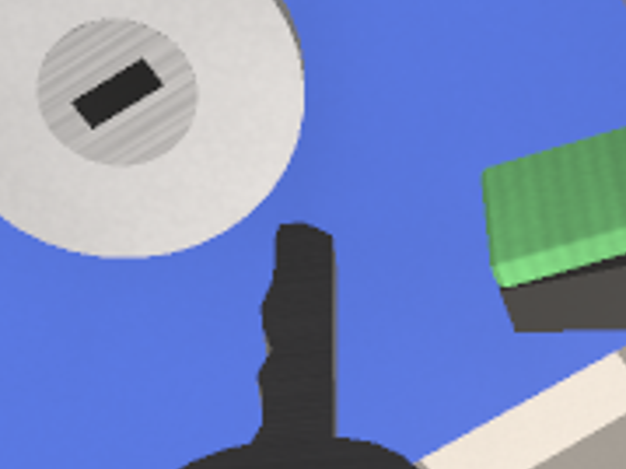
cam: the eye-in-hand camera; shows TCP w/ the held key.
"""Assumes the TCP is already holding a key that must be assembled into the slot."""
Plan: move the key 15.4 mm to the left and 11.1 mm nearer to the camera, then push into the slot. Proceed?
No. Twist the key 27° anticlockwise, as seen from its tail end. Then make that move, and push it straight in.
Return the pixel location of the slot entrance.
(117,93)
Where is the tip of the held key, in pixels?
(293,237)
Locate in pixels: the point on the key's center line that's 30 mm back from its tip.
(287,431)
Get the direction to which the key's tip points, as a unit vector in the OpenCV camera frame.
[-0.04, -0.48, 0.87]
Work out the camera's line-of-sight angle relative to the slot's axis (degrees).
25°
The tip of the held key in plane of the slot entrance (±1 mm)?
yes
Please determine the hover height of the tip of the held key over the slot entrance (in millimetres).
0.2 mm
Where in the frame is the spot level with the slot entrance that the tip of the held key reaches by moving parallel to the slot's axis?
(293,236)
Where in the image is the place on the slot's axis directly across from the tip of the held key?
(117,94)
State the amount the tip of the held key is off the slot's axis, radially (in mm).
19.0 mm
